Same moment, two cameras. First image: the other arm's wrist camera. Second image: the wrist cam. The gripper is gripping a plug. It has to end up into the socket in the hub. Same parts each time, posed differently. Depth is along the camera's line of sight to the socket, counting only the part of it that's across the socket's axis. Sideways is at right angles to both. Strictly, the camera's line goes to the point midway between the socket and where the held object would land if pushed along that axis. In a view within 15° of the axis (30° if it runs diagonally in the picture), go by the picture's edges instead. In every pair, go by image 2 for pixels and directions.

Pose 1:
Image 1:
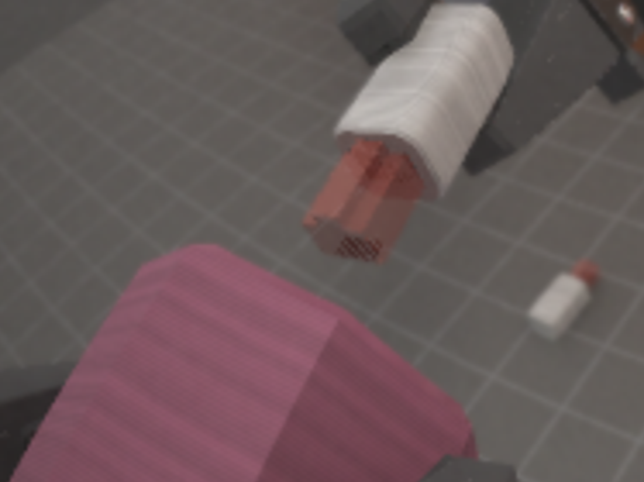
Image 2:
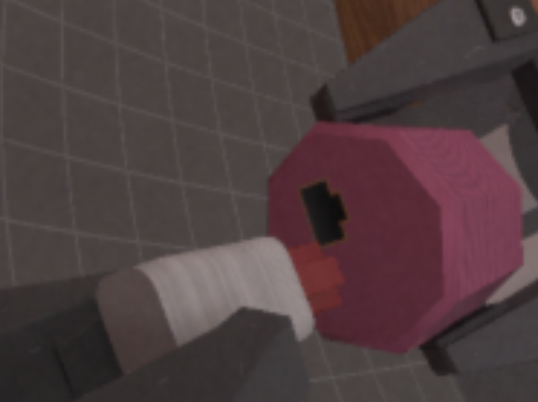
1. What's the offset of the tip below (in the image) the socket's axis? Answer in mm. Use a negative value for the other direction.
+11
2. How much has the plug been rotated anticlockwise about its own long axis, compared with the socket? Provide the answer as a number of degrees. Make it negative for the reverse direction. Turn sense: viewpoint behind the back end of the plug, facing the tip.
0
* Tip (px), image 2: [317, 276]
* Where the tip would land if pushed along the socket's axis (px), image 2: [367, 261]

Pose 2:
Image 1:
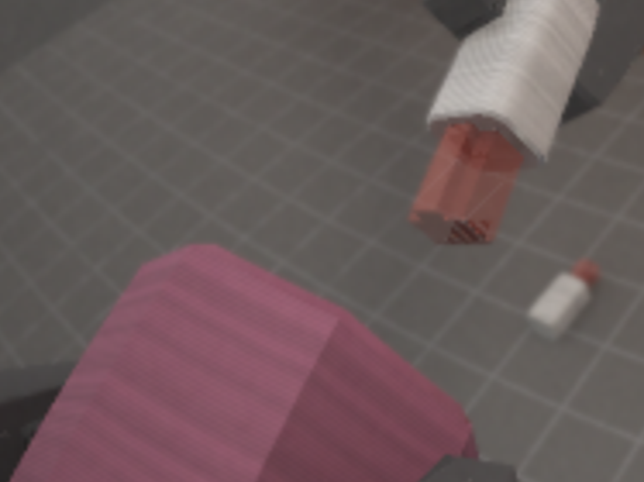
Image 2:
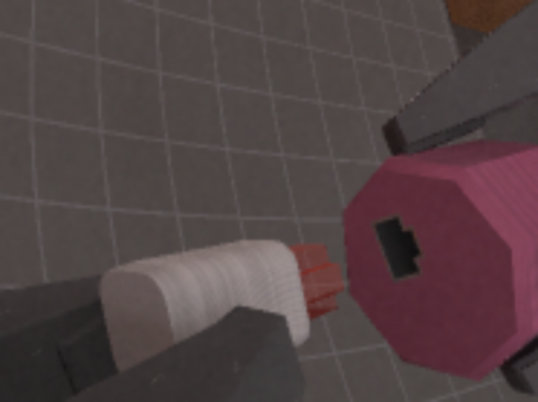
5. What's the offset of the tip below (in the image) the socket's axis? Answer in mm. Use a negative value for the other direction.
0
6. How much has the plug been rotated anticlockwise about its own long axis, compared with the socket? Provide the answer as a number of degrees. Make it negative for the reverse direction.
-13
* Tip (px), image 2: [317, 276]
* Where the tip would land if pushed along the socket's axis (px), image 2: [402, 245]

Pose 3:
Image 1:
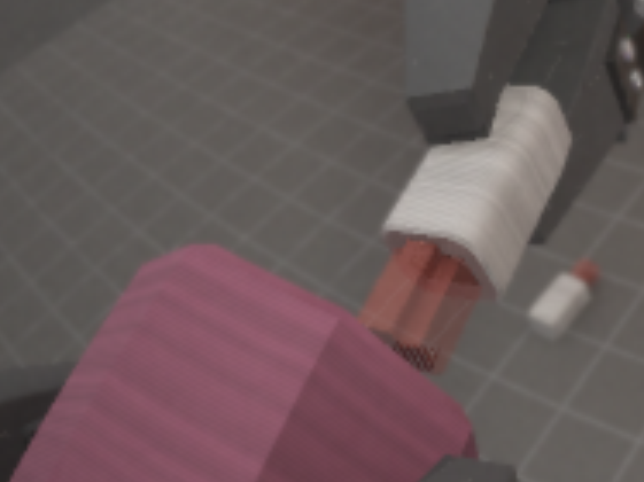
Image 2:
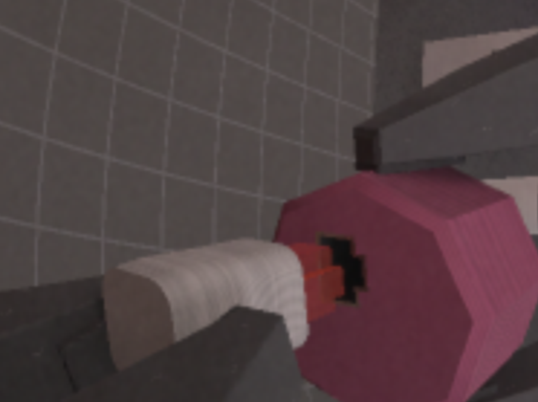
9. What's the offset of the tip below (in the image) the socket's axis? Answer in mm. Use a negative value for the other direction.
0
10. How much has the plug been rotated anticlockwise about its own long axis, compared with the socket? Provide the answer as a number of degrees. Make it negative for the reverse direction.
0
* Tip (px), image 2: [318, 276]
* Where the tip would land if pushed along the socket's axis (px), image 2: [337, 269]
